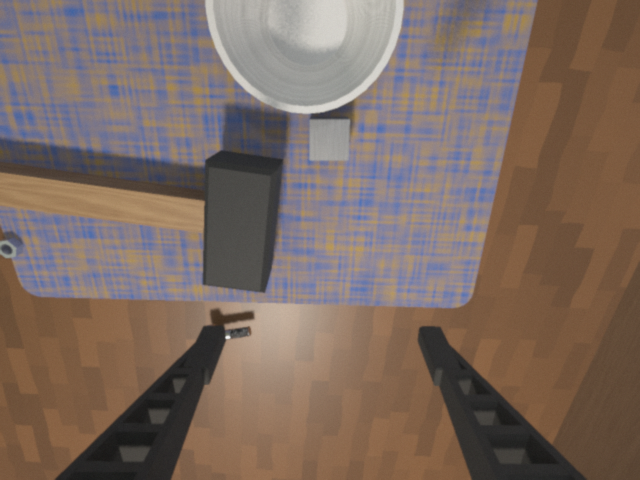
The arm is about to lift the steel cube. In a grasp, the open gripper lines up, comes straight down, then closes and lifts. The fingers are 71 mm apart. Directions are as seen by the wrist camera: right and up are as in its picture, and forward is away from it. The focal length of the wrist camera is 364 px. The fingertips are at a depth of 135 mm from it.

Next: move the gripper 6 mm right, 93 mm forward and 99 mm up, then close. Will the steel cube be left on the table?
No.
